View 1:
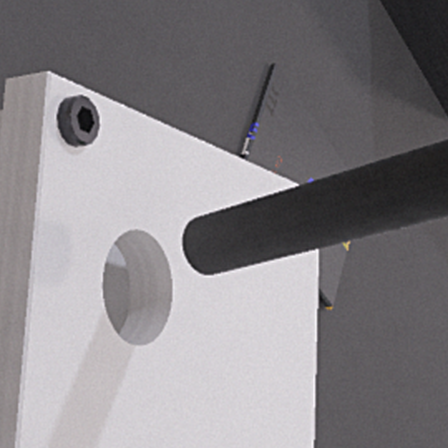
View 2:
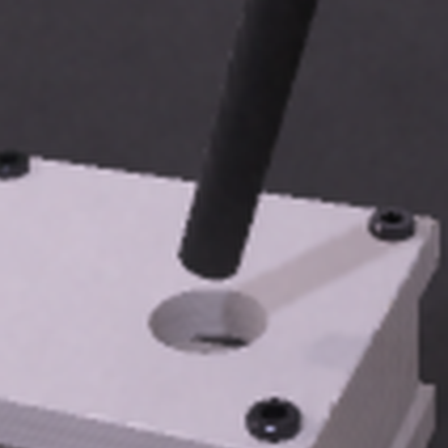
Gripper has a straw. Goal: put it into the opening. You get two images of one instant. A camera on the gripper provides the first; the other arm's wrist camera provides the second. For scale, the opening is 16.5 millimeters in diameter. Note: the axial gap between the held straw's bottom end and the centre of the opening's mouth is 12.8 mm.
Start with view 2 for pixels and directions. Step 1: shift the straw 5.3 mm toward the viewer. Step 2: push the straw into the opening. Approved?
Not yet. That move goes the wrong way. Swing the straw's back end 14.2° to the left and 10.1° away from the viewer, pivoting on its tip. Shift the straw 5.3 mm away from the viewer. Then guide it straight in.
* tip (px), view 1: [205, 245]
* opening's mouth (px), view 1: [139, 287]
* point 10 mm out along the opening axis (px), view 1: [197, 283]
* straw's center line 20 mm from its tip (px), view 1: [308, 217]
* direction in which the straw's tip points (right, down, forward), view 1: [-0.64, 0.22, 0.73]
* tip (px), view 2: [209, 259]
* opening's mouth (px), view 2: [208, 320]
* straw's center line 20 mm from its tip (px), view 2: [242, 138]
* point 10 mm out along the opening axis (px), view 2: [205, 257]
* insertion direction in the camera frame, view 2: [0.07, 0.89, 0.46]
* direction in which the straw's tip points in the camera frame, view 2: [-0.17, 0.78, 0.60]
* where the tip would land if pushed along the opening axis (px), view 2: [213, 341]
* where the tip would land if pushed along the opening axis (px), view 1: [130, 251]
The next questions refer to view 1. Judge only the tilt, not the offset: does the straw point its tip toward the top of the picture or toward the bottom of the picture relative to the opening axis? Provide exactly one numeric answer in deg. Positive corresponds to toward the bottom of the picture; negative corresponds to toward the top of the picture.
6.8
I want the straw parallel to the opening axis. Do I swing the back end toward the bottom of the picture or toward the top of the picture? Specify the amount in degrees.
down, 6.8°
